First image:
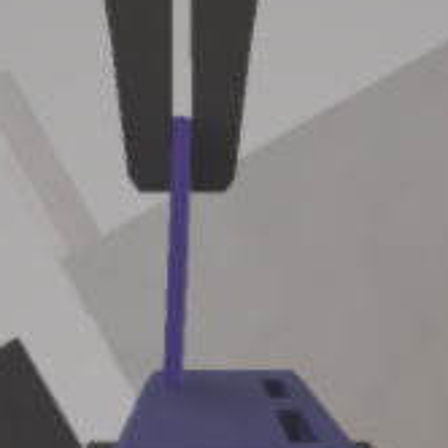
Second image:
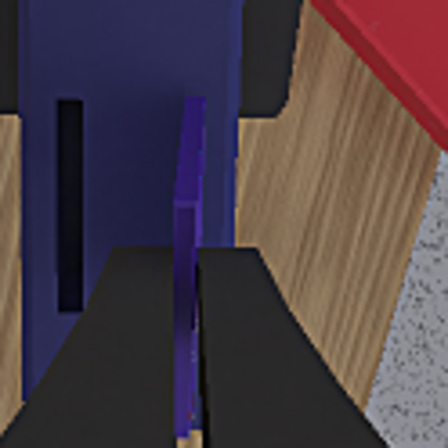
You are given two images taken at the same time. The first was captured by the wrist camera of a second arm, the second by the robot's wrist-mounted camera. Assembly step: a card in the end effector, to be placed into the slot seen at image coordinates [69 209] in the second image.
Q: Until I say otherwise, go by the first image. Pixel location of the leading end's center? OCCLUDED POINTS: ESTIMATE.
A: (173, 382)
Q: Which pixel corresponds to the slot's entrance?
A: (275, 387)
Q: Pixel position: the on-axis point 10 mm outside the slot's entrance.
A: (275, 311)
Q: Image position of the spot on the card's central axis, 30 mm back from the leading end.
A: (183, 147)
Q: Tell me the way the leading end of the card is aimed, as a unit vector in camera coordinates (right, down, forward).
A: [-0.04, 0.99, 0.12]
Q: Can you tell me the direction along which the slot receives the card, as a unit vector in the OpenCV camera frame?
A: [0.00, 0.98, 0.18]
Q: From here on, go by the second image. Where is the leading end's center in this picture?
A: (192, 201)
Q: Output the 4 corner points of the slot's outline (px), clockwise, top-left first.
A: (56, 99), (83, 99), (82, 313), (57, 313)
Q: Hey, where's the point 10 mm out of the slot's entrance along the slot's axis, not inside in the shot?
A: (64, 238)
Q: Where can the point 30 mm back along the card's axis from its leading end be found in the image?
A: (183, 316)
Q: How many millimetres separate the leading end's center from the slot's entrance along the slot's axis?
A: 0.8 mm
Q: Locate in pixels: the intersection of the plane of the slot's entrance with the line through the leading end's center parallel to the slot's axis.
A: (192, 199)
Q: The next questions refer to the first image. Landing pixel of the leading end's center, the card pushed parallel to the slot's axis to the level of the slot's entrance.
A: (173, 388)
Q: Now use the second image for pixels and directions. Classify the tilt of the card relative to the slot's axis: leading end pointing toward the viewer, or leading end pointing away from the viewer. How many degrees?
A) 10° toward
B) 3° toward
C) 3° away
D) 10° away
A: B
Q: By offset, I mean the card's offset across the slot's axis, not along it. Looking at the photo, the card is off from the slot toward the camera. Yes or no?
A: Yes
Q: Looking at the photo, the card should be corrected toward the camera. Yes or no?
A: No
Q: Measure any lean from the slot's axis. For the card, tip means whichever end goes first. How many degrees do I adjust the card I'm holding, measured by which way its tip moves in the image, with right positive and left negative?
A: -2°
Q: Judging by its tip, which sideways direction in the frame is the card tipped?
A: Right
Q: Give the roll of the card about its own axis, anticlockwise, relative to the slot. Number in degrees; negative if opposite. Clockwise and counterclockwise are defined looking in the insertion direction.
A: 0
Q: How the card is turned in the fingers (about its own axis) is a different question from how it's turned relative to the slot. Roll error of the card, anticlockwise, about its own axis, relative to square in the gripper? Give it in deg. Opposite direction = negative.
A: 0
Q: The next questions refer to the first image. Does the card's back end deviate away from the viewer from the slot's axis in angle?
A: Yes
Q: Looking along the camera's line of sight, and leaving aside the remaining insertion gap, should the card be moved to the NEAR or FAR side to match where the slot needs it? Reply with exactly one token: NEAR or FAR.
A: FAR
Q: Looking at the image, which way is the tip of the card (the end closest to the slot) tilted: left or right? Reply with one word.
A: left
